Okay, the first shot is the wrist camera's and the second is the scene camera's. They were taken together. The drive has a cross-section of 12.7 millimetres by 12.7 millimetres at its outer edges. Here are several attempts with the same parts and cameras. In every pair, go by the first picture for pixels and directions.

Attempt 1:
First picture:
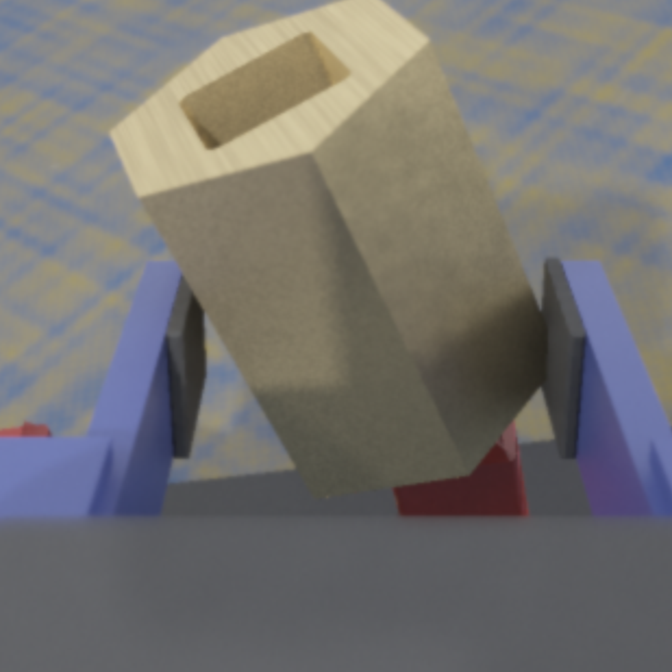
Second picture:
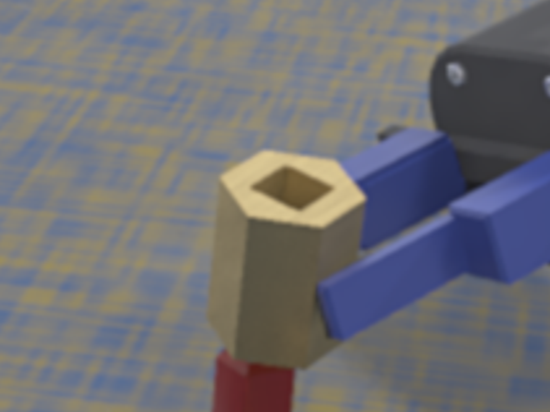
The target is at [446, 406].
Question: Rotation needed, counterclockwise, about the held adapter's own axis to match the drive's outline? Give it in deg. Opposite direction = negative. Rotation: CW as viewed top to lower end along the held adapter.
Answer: -21
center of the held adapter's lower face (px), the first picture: [412, 391]
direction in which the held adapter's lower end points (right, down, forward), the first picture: [0.38, 0.76, 0.53]

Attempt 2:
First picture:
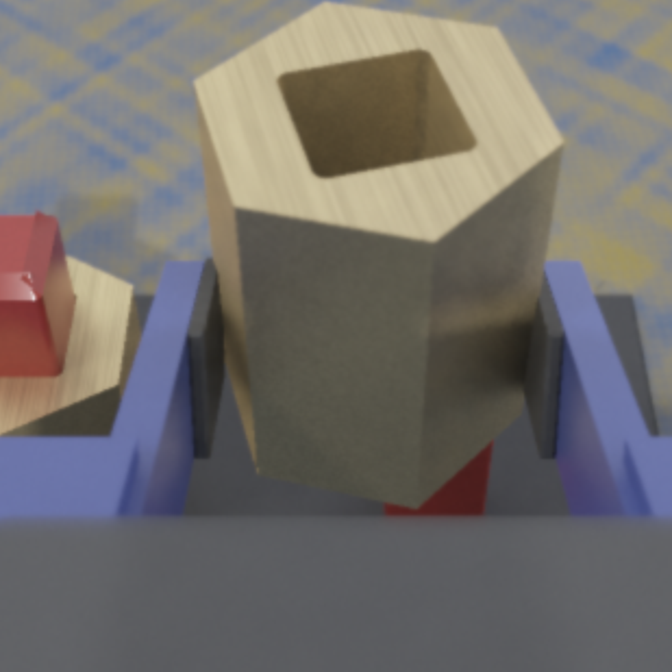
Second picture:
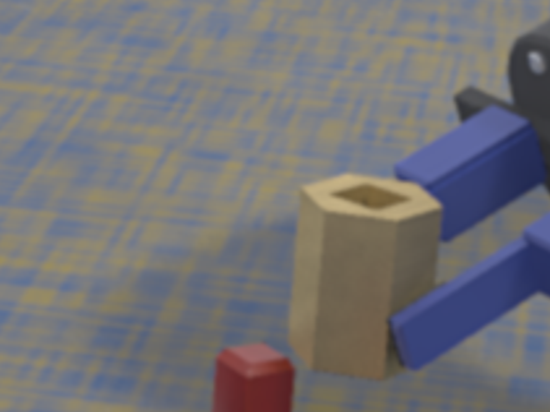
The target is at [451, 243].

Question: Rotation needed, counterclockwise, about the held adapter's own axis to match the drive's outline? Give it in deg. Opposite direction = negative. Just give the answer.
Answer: -16
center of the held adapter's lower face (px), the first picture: [369, 385]
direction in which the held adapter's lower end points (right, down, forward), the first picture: [0.00, 0.67, 0.74]

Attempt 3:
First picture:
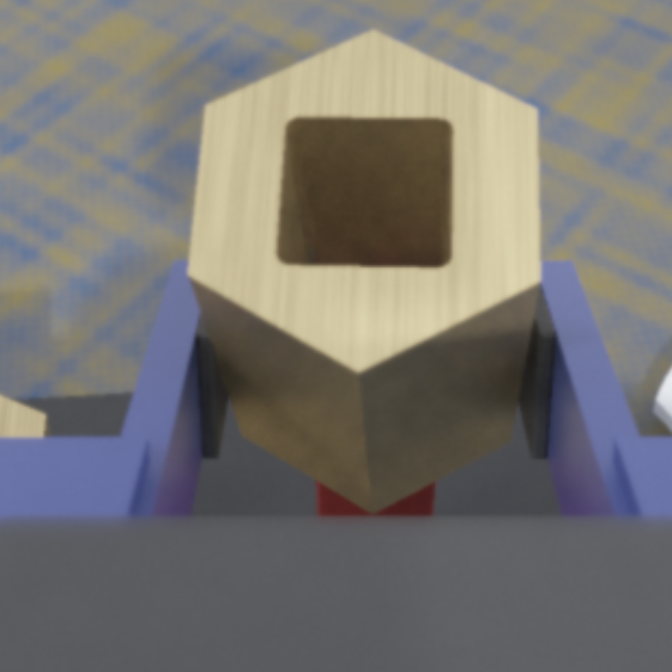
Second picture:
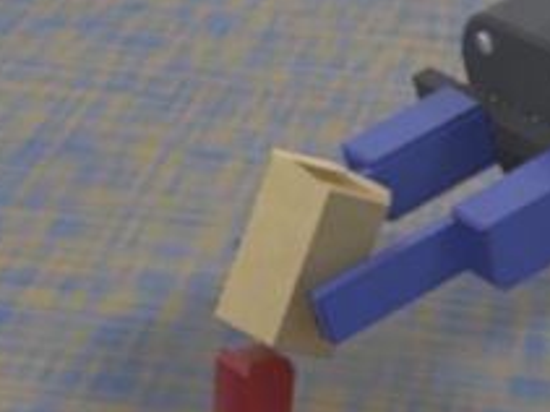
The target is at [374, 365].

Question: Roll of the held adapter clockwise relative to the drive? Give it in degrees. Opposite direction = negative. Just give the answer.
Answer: 7
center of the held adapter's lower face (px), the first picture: [378, 368]
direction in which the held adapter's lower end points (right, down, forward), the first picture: [0.04, 0.44, 0.90]

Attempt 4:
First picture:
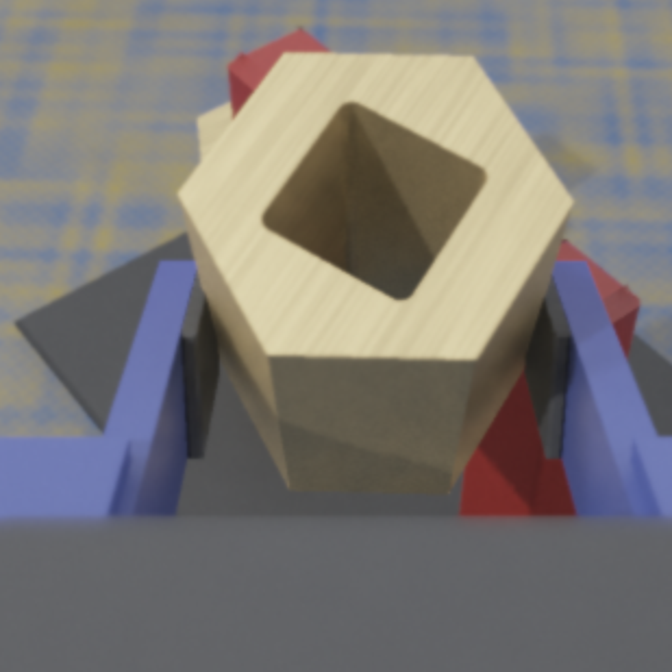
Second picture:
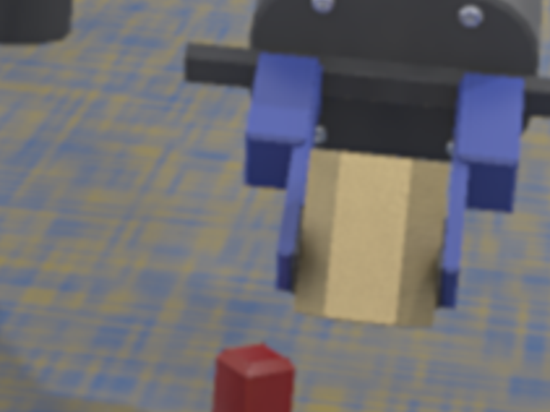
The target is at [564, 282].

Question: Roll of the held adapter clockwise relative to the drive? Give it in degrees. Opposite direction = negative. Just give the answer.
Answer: -20
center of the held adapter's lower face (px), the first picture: [371, 366]
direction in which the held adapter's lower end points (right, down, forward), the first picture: [0.01, 0.42, 0.91]
